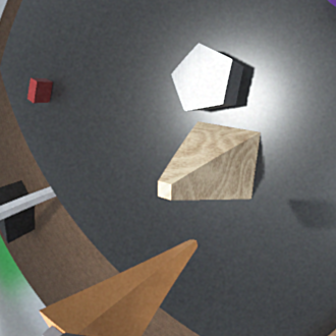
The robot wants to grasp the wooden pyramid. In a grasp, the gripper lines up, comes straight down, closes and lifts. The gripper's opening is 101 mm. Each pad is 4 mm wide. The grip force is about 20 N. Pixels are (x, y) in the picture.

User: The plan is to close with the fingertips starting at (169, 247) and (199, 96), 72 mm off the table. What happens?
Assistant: It's held firmly, and lifts cleanly.
